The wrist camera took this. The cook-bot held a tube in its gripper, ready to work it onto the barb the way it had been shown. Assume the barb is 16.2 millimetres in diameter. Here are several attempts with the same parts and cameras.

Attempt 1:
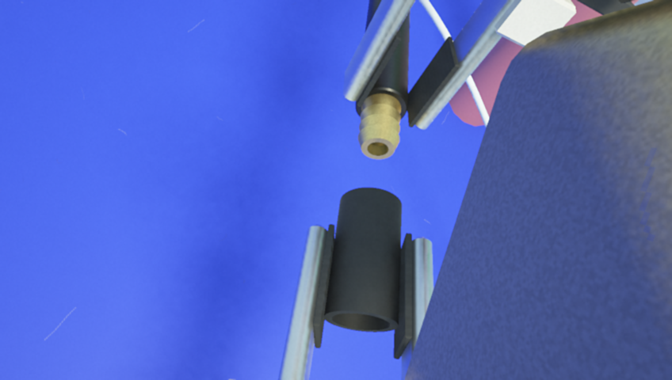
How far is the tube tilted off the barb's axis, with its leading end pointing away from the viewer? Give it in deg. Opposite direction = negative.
0
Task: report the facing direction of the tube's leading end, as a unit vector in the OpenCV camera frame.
[0.13, -0.83, 0.54]

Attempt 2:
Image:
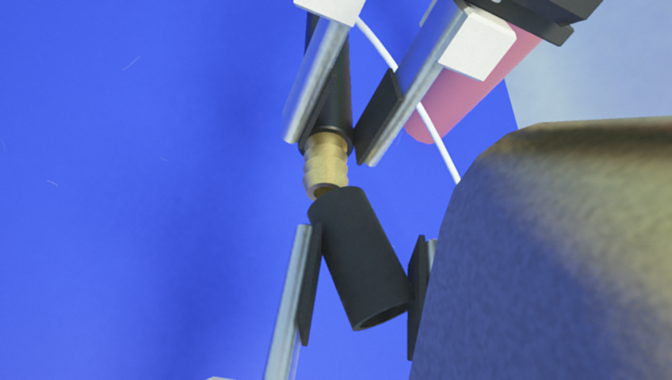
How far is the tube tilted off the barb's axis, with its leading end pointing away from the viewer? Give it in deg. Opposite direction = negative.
-5
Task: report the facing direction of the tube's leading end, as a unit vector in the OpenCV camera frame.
[-0.36, -0.80, 0.49]

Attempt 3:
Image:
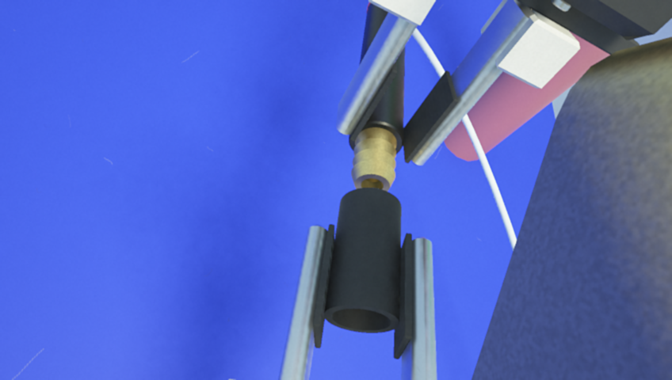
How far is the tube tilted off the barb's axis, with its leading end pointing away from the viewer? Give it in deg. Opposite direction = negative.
0
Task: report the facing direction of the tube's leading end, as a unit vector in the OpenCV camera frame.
[0.13, -0.78, 0.61]

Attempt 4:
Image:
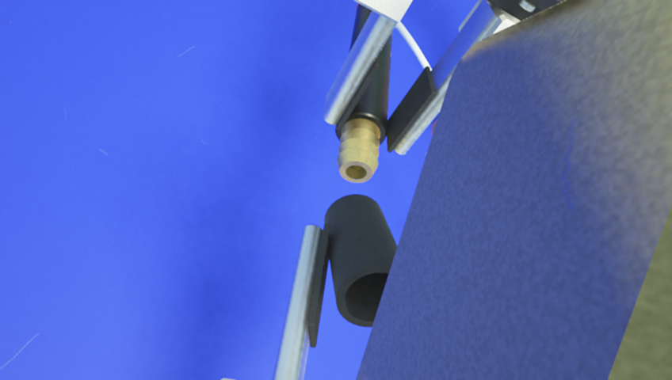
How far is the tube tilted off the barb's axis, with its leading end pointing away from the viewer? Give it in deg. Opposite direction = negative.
26
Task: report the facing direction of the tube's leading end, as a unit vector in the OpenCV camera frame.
[-0.10, -0.45, 0.89]

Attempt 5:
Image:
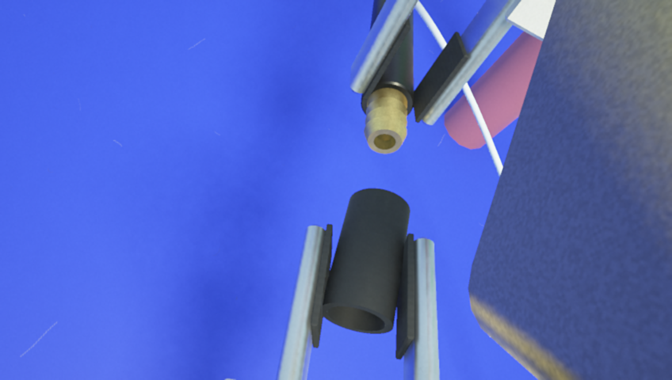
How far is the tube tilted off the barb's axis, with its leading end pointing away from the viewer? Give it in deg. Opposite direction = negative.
0
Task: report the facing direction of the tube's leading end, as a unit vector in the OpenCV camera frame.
[0.24, -0.77, 0.59]

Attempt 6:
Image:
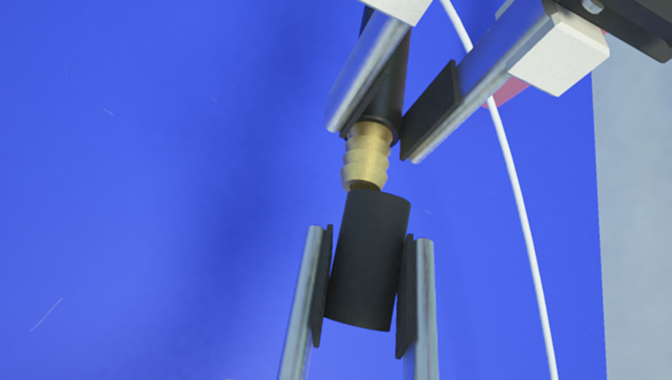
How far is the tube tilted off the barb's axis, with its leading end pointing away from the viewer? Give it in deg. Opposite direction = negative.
-13
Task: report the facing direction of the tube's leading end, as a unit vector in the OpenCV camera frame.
[0.21, -0.95, 0.22]

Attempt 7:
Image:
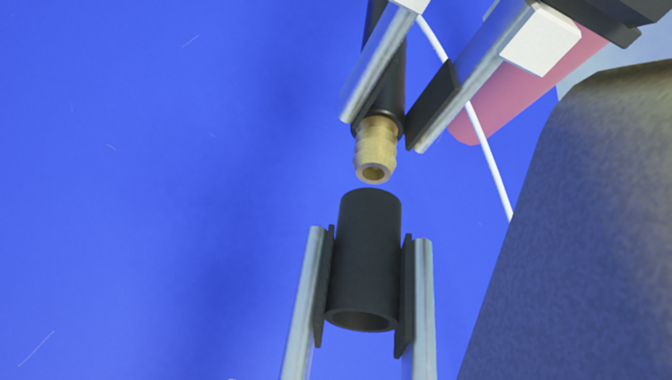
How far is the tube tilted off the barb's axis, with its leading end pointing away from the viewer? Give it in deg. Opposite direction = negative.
0
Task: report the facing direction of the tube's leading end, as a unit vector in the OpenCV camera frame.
[0.13, -0.81, 0.58]

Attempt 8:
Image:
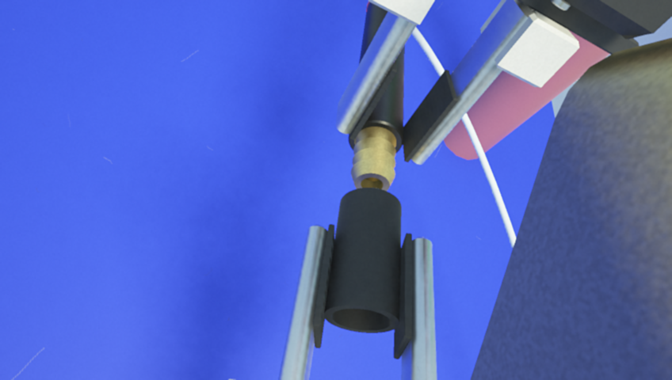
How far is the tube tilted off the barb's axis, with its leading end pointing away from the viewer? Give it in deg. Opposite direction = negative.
0
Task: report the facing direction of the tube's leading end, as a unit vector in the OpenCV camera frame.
[0.13, -0.78, 0.61]
